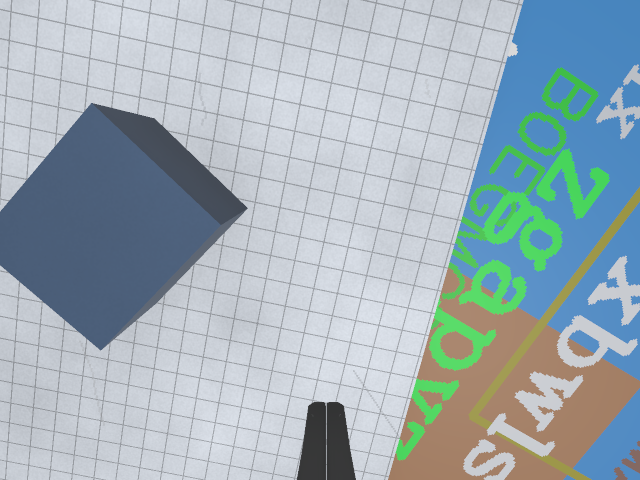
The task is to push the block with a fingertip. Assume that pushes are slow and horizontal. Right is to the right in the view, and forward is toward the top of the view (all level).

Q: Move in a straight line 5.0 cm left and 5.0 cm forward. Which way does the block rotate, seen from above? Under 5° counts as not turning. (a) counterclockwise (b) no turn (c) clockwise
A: b

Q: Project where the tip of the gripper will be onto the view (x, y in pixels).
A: [142, 243]
